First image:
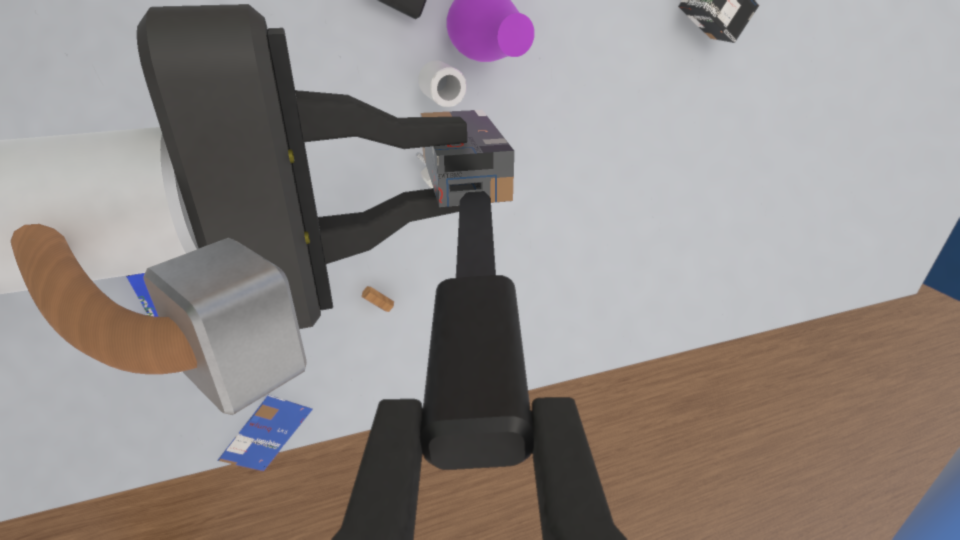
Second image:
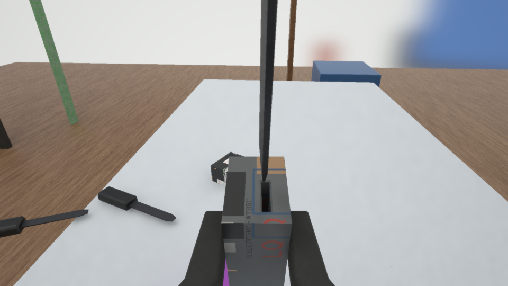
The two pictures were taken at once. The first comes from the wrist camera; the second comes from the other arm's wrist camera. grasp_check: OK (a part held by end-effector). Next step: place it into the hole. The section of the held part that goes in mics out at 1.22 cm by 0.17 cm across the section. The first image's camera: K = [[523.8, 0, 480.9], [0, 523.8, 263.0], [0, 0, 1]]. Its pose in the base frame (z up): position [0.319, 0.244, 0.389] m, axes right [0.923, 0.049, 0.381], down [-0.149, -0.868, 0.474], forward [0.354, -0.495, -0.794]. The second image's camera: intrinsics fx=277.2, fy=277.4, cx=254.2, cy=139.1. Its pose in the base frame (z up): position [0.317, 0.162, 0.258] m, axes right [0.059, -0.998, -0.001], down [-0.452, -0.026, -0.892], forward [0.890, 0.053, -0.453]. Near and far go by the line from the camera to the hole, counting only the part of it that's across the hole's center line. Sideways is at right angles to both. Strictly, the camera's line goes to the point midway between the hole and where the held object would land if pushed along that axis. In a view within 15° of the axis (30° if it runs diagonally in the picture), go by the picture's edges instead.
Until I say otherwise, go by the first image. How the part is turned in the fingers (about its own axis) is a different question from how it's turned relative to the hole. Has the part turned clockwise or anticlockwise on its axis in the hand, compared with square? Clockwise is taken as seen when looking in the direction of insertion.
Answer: Anticlockwise
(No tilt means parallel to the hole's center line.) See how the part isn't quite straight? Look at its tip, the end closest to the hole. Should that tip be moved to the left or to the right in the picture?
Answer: Left
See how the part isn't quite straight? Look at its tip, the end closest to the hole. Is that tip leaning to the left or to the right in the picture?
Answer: Right
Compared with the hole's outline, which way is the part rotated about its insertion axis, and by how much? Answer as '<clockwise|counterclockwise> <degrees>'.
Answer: counterclockwise 4.3
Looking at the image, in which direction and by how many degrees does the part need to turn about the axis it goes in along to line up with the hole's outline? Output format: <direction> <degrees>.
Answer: clockwise 4.3
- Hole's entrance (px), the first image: (465, 187)
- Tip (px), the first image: (475, 192)
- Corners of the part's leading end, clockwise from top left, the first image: (466, 192), (484, 191), (484, 192), (466, 194)
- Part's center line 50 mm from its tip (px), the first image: (475, 253)
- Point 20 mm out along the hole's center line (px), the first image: (474, 207)
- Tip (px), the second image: (262, 172)
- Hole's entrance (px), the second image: (265, 195)
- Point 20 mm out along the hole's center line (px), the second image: (267, 152)
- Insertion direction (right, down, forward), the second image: [0.00, 0.79, 0.61]
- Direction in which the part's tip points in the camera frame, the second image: [0.00, 0.66, 0.75]
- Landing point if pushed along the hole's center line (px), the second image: (262, 190)
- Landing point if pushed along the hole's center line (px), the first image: (471, 184)
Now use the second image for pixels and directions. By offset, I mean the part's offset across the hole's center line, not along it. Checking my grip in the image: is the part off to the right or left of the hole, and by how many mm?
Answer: Left, 1.3 mm
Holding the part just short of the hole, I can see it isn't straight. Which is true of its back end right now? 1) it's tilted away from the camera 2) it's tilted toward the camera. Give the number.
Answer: 2
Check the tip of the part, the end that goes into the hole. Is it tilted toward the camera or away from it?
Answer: Away from it
